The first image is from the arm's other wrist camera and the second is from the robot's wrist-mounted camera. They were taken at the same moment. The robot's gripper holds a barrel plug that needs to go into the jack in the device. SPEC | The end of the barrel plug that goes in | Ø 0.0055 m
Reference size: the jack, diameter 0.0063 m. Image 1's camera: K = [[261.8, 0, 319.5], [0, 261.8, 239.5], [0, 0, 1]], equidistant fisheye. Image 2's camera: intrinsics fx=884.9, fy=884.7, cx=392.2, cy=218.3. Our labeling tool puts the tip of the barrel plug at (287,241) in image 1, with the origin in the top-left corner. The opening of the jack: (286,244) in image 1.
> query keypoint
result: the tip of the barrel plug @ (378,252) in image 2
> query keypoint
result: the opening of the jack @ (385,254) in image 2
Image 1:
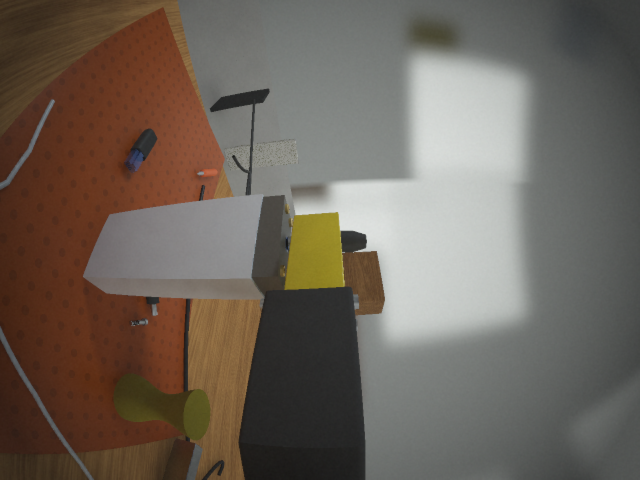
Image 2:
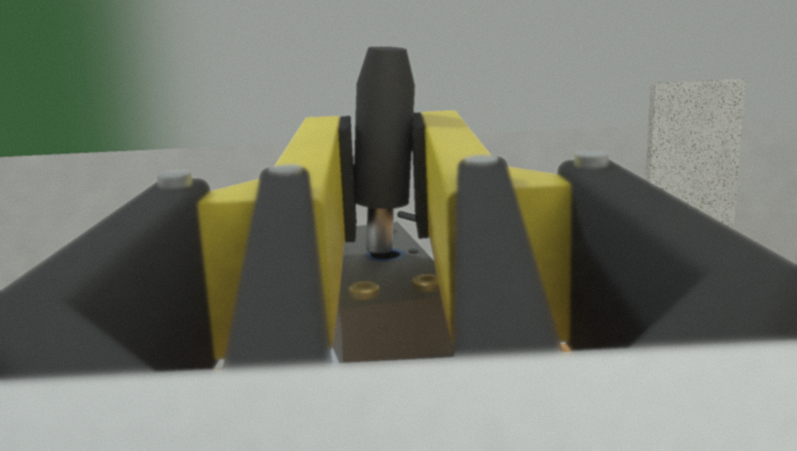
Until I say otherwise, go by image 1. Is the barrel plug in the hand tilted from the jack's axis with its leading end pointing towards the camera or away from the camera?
Towards

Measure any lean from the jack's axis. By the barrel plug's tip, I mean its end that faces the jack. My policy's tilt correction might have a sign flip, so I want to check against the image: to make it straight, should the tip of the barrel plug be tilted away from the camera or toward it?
The tip should be tilted away from the camera.

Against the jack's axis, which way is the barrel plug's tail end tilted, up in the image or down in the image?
Down

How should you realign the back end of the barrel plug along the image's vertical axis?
Tilt it up
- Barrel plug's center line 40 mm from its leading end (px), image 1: (362,241)
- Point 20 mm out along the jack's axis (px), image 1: (324,242)
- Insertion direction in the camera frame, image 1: [-1.00, 0.06, 0.06]
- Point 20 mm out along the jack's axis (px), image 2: (382,160)
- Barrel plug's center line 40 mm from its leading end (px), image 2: (386,57)
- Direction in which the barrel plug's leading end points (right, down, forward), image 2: [-0.04, 0.96, 0.28]
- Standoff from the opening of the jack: 0 mm
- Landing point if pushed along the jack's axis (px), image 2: (378,253)
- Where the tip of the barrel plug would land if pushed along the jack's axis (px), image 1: (286,241)
